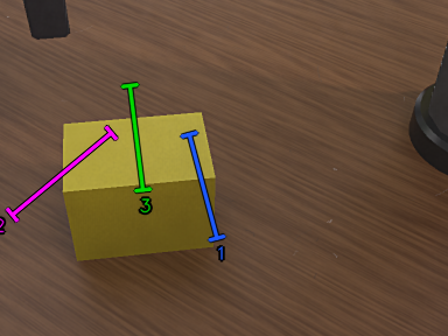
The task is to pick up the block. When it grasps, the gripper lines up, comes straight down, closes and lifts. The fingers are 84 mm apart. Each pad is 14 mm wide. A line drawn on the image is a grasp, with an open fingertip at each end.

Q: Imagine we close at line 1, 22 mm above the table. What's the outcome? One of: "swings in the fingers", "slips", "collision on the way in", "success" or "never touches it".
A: success
